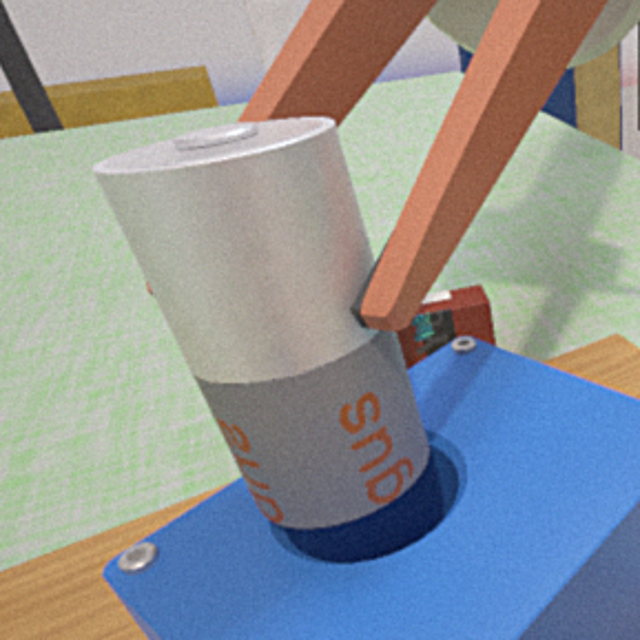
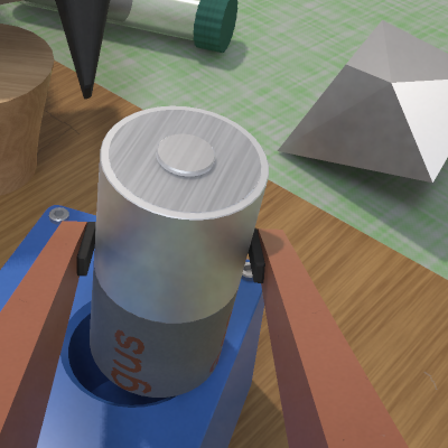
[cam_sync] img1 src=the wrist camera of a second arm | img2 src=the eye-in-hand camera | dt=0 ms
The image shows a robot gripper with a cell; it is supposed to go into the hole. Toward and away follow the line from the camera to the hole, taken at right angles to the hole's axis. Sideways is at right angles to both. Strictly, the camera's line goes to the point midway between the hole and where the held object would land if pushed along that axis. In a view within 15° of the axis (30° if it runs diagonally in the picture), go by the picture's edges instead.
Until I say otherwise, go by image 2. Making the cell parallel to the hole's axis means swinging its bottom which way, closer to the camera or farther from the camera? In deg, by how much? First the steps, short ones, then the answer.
Bottom at (155, 340)
50 mm back along its center line: (178, 197)
If it were straight, that would be at (158, 188)
The difference has a component of 8.7 px closer to the camera
At about 3.19 px/mm, that's 8.7 / 3.19 = 2.7 mm
Its top leans asin(2.7 / 50) = 3° that way, so its bottom points farther from the camera
=> closer, 3°
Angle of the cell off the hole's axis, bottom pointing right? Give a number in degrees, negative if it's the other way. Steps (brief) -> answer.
Bottom at (155, 340)
50 mm back along its center line: (178, 197)
If it were straight, that would be at (158, 188)
The difference has a component of 19.7 px right
At about 4.88 px/mm, that's 19.7 / 4.88 = 4.0 mm
Its top leans asin(4.0 / 50) = 5° that way, so its bottom points left
=> -5
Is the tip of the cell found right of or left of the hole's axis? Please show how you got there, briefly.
Bottom at (155, 340), hole at (134, 344)
Gap along the axis ≈ 2.8 mm
Pushed straight in, it lands at (155, 347)
Its miss has a component of 21.1 px right
Scale that way ≈ 3.95 px/mm
Offset = 21.1 / 3.95 = 5.3 mm
=> right
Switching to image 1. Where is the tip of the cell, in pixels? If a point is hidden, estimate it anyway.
(344, 469)
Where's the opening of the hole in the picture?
(370, 487)
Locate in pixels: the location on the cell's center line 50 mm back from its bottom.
(247, 214)
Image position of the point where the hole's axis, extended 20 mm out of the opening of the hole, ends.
(343, 404)
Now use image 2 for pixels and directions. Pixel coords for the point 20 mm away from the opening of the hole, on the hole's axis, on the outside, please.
(133, 291)
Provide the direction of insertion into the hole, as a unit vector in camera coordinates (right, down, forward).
[-0.02, 0.73, 0.68]
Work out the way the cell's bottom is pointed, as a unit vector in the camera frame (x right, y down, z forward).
[-0.11, 0.69, 0.71]
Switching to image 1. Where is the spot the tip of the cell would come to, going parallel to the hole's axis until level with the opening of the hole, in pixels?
(348, 479)
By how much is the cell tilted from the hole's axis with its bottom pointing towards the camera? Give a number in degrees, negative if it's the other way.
5
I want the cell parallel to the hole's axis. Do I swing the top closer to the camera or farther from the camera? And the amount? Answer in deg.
closer, 5°
